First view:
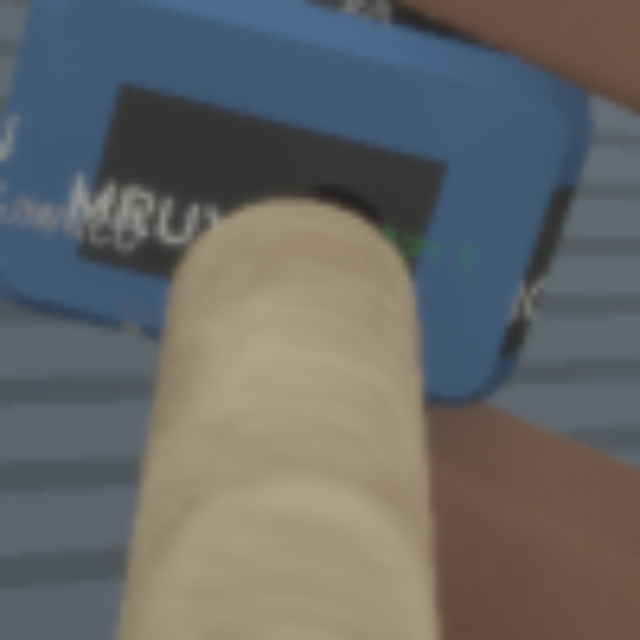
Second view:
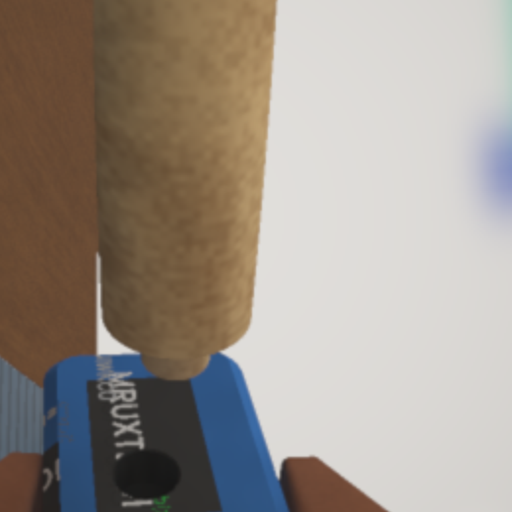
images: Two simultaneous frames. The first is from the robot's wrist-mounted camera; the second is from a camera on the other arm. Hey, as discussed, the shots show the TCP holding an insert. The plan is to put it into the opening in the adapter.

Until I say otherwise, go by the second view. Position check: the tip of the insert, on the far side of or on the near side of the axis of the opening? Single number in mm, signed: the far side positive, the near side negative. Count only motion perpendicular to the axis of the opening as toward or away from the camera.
3.7
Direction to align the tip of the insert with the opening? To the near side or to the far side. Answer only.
near side
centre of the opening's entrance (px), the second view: (145, 473)
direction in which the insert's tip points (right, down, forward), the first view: [0.03, -0.34, 0.94]
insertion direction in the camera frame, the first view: [0.01, -0.33, 0.94]
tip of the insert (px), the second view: (175, 359)
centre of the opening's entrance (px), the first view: (328, 239)
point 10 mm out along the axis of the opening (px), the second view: (147, 410)
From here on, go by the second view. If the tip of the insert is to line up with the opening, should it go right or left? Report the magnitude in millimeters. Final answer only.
left, 2.7 mm
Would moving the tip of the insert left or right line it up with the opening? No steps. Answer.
left
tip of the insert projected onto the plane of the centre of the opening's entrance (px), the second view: (170, 450)
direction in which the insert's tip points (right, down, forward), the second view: [-0.02, 0.89, 0.46]
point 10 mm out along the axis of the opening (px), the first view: (330, 301)
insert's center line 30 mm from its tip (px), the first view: (283, 522)
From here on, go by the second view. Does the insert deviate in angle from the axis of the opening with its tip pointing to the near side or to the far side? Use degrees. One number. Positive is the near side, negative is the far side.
1
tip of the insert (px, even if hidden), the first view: (294, 271)
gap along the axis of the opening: 14.0 mm
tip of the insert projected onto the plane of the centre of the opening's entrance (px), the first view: (294, 186)
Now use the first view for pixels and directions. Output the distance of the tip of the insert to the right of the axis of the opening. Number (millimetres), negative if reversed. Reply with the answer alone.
-2.3
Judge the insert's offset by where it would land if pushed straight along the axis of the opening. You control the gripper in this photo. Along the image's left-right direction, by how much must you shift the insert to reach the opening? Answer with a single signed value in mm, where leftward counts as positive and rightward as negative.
-2.3 mm
